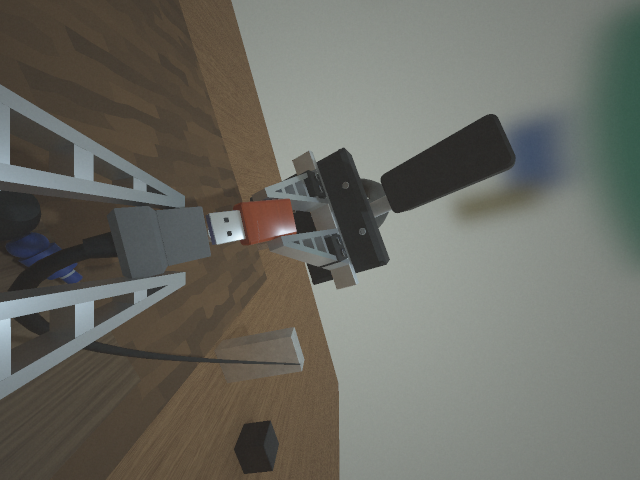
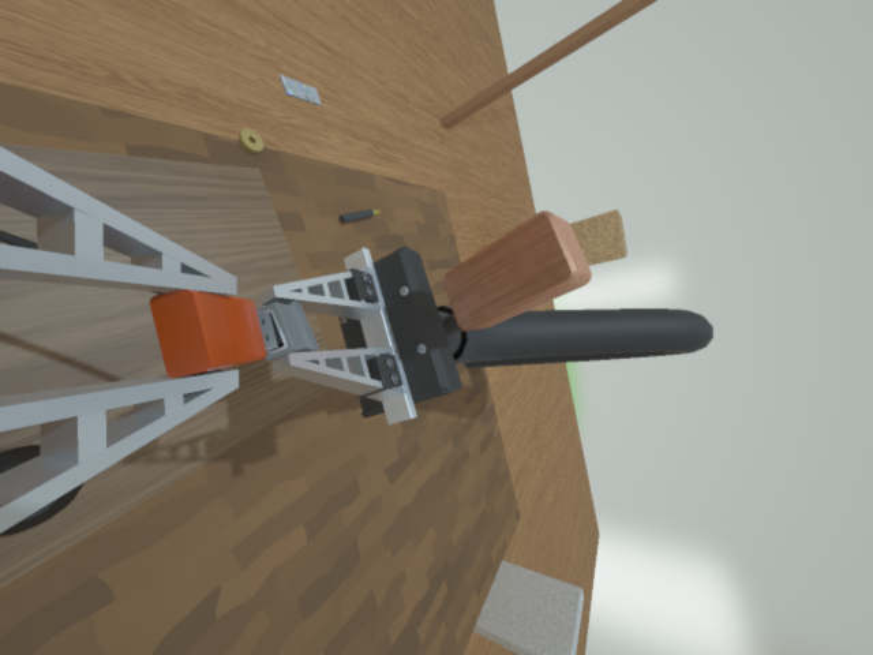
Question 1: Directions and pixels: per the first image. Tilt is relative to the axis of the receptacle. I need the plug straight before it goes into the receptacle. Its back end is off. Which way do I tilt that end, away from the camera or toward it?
Toward the camera.
